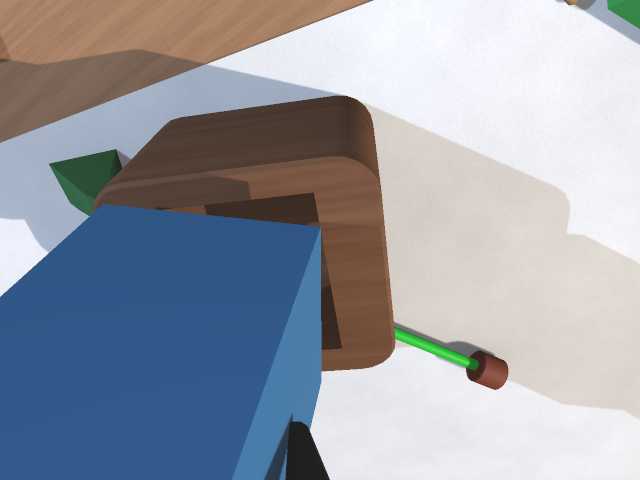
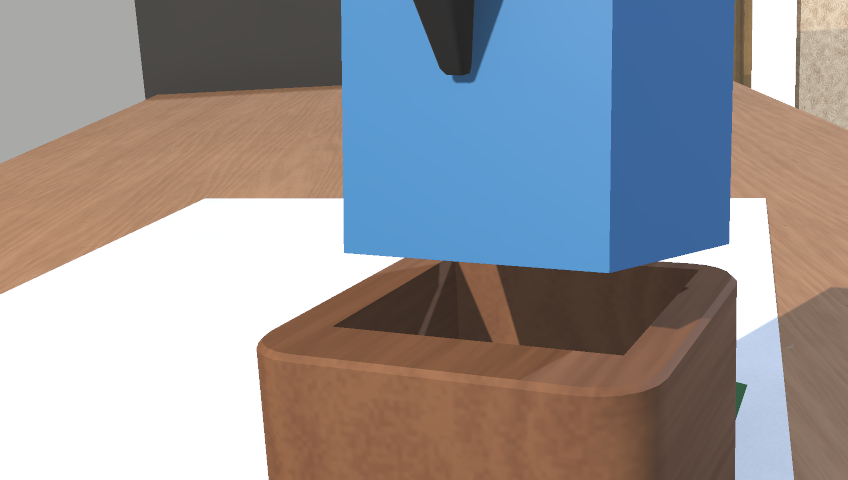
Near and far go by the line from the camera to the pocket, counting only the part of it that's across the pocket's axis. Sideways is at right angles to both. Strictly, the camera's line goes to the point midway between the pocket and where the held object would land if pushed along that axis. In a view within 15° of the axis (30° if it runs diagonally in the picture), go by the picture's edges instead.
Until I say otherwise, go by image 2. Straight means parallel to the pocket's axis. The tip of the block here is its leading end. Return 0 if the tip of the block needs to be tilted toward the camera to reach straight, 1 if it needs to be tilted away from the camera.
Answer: 1
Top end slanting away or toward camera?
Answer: away
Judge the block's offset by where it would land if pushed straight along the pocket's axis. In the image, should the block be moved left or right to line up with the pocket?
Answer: Left
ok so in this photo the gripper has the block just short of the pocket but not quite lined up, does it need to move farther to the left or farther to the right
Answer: farther to the left
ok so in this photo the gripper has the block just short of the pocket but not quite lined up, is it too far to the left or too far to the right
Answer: too far to the right
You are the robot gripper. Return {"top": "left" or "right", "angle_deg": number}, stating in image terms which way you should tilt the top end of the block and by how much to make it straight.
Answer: {"top": "left", "angle_deg": 2}
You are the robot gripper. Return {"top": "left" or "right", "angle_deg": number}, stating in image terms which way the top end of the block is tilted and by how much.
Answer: {"top": "right", "angle_deg": 2}
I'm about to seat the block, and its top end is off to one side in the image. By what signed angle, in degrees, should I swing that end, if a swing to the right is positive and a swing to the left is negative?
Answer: -2°
